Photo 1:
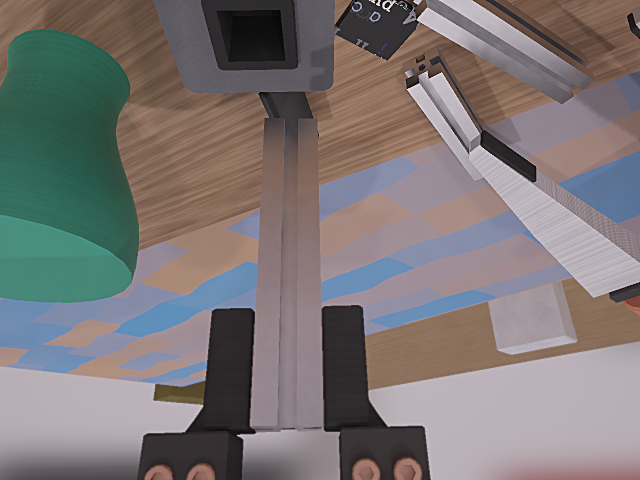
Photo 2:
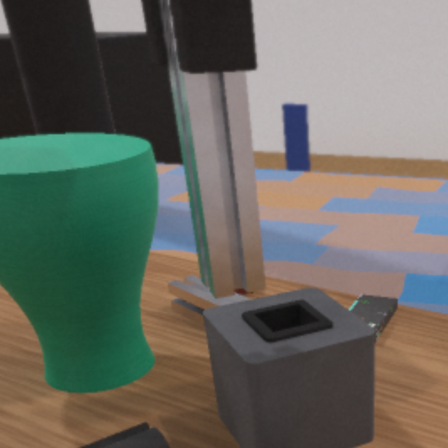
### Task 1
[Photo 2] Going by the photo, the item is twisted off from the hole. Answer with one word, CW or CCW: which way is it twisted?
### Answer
CW

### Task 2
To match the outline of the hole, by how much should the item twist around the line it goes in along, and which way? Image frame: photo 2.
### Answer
Anticlockwise, 3°.

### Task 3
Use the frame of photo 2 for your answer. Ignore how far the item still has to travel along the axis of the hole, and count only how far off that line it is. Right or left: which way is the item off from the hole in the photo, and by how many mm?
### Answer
Left, 15.5 mm

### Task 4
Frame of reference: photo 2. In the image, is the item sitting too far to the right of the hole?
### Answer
No

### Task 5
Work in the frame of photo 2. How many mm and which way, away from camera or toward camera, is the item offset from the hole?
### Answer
15.8 mm toward the camera.

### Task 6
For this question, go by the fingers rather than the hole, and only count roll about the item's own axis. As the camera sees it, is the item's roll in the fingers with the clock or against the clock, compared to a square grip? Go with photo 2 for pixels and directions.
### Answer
with the clock

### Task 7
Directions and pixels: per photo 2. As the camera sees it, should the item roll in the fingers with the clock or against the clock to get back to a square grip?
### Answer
against the clock

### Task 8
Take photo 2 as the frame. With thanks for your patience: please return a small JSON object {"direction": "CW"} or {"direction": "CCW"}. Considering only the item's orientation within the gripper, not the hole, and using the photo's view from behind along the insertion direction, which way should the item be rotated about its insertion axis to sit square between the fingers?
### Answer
{"direction": "CCW"}
